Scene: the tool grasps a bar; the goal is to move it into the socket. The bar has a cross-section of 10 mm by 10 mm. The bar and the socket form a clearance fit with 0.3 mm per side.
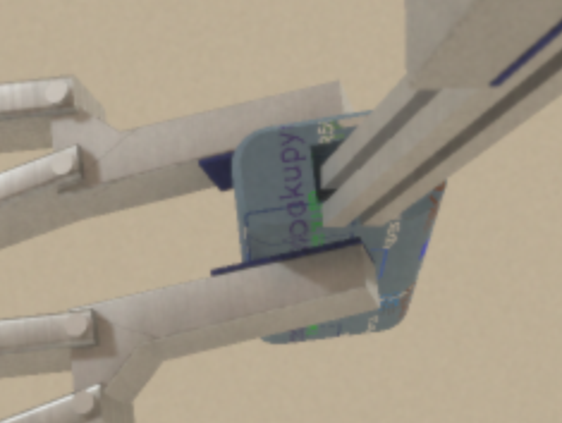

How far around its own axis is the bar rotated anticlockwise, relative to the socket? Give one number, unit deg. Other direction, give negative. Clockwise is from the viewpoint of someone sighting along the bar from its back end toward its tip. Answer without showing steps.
-4
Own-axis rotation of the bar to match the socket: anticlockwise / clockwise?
Anticlockwise
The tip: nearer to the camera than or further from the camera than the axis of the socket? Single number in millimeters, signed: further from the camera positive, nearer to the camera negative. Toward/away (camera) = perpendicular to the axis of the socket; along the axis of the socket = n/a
-7
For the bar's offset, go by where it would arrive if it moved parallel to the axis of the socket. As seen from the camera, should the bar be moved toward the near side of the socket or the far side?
far
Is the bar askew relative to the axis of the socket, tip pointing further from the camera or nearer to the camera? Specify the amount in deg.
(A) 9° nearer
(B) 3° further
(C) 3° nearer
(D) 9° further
D
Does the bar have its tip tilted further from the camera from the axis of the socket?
Yes
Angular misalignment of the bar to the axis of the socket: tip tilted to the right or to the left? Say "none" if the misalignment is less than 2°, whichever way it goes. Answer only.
Left
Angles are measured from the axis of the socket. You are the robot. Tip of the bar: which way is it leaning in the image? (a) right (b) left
b
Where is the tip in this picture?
(352,196)
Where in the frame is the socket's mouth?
(345,169)
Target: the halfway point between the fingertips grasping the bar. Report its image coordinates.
(547,15)
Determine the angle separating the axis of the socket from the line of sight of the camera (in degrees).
23
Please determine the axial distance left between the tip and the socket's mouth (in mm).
4
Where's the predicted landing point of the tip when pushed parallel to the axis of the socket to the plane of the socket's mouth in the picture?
(350,205)
